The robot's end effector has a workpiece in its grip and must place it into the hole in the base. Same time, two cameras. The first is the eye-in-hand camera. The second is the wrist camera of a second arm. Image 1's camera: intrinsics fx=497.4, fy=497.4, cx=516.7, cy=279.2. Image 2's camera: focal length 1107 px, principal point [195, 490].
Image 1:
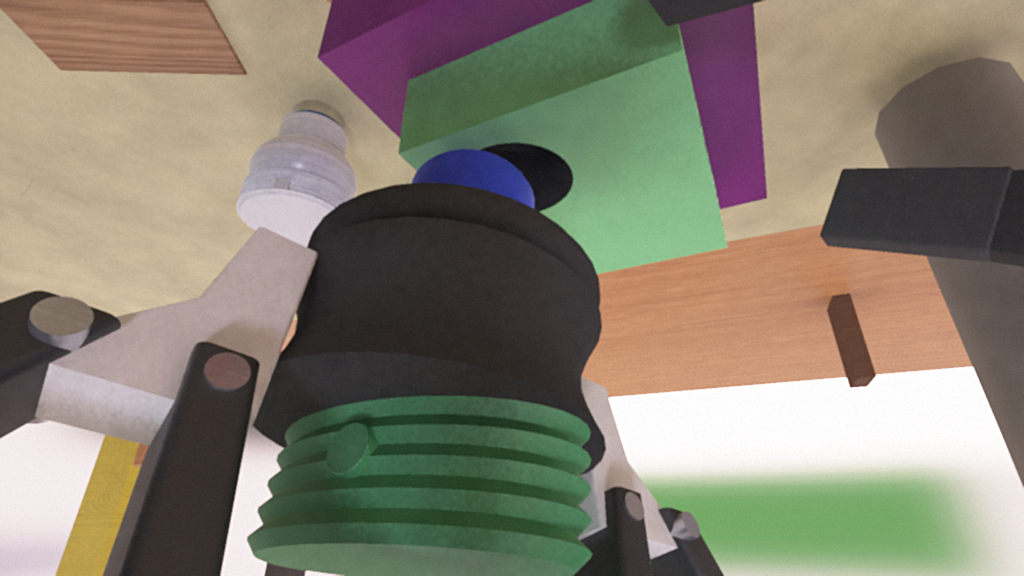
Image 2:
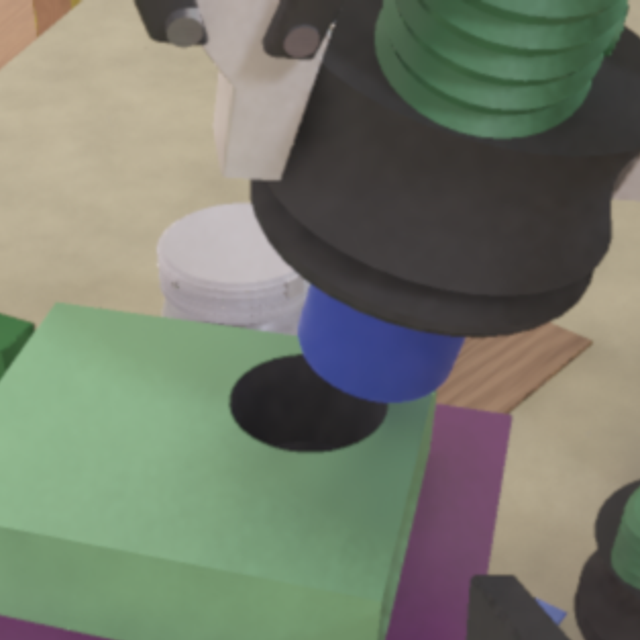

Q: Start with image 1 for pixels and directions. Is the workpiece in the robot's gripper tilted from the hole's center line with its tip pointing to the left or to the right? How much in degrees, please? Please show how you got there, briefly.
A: Tip at [473, 197]
50 mm back along its center line: [436, 392]
If it were straight, that would be at [462, 411]
The difference has a component of 23.3 px to the left
At about 5.47 px/mm, that's 23.3 / 5.47 = 4.3 mm
Its rear end leans asin(4.3 / 50) = 5° that way, so its tip points to the right
Answer: 5° right
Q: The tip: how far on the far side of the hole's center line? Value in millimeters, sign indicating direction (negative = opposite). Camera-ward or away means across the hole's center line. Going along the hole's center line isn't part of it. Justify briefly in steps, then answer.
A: Image 1: tip at [473, 197], hole at [515, 182]
Image 2: tip at [372, 349], hole at [308, 400]
Let g be the gap along the axis, d the offset away from image 1's camera, and s the offset to the right in image 1
s ≈ -10.1 mm
In image 1 it looks 3.5 mm out along the axis: 0.8 g + 0.6 d + 0.03 s = 3.5
In image 2 it looks 11.5 mm across the axis (right is positive): -0.75 d - 0.66 s = 11.5
Solving: g = 9.6 mm, d = -6.4 mm
Answer: -6.4
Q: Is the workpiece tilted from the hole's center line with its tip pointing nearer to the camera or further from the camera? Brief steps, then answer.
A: If it were straight, the workpiece would be seen about 55° from end-on
It's seen about 43° from end-on
Its rear end leans 55 - 43 = 12° nearer to the camera, so its tip points further from the camera
Answer: further
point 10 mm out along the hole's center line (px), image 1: [514, 215]
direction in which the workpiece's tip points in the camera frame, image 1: [0.08, -0.78, 0.62]
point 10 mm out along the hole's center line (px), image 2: [309, 357]
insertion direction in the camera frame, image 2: [0.04, 0.73, 0.68]
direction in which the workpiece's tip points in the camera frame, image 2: [-0.16, 0.66, 0.74]
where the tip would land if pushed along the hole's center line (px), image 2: [369, 391]
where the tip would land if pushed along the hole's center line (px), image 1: [475, 164]
